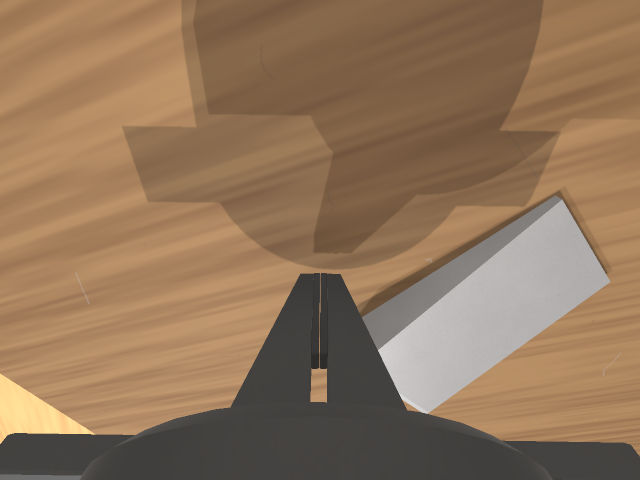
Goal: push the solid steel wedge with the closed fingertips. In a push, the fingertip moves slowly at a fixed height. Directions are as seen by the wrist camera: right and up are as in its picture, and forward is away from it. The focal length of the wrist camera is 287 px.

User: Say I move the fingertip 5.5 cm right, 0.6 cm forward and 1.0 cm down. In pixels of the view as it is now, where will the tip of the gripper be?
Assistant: (472, 305)

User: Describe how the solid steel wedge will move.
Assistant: It slides, and turns clockwise by about 30° (seen from above).

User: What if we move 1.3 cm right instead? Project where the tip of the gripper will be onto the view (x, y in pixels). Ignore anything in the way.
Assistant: (358, 280)

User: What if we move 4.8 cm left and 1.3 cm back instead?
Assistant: (158, 286)

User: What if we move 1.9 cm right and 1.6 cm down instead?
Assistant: (375, 326)

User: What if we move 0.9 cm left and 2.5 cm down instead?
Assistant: (293, 354)
